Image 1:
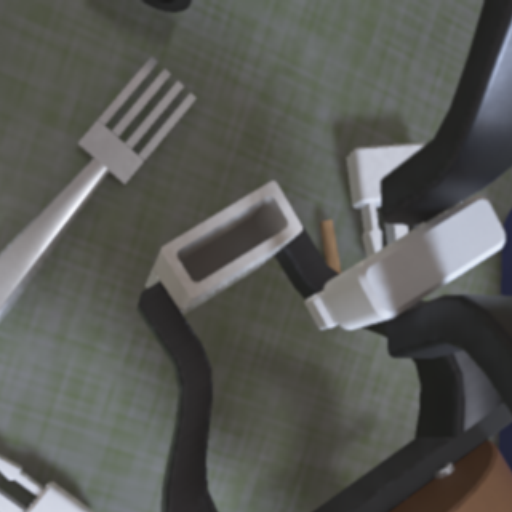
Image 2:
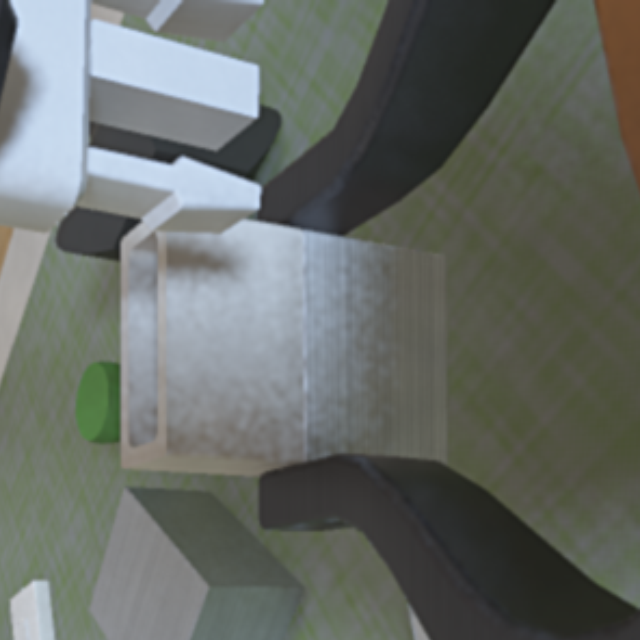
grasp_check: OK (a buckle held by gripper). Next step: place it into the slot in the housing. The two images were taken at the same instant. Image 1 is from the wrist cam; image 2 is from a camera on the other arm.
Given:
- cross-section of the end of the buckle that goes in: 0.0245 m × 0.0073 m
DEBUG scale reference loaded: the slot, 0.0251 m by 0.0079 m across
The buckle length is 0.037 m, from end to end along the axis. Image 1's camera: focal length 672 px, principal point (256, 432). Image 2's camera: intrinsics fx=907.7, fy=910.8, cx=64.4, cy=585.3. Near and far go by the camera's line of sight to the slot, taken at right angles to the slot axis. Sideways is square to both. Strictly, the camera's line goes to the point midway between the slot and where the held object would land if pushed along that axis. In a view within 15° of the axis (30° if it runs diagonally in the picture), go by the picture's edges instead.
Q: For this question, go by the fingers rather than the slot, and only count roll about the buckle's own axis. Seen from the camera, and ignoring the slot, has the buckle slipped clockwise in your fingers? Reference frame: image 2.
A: No
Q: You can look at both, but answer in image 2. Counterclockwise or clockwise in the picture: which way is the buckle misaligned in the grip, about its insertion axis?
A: counterclockwise
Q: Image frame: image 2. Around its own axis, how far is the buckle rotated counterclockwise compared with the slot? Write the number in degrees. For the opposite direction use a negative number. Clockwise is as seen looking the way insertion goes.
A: -1.3
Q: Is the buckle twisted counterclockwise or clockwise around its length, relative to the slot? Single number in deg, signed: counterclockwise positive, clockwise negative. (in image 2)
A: -1.3
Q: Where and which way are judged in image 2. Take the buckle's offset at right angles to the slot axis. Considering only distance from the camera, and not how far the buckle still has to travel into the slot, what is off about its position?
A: It is too close to the camera
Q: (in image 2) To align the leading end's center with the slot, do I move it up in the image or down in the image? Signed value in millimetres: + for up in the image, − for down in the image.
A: -24.8
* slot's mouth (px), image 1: (233, 238)
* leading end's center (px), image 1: (352, 291)
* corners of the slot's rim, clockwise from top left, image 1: (174, 252), (271, 193), (290, 225), (194, 285)
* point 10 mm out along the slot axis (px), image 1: (243, 226)
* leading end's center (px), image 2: (240, 111)
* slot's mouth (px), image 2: (142, 342)
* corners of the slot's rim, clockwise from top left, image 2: (128, 251), (157, 227), (157, 439), (128, 449)
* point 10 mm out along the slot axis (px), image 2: (67, 333)
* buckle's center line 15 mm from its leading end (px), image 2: (103, 75)
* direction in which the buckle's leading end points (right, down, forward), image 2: [0.92, 0.02, 0.38]
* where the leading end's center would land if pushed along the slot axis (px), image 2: (247, 112)
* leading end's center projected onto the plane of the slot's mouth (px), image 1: (350, 291)
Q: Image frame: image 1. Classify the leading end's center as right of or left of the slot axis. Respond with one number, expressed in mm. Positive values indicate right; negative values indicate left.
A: +26.7
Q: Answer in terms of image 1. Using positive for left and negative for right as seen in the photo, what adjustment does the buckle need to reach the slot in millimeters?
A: +26.7 mm
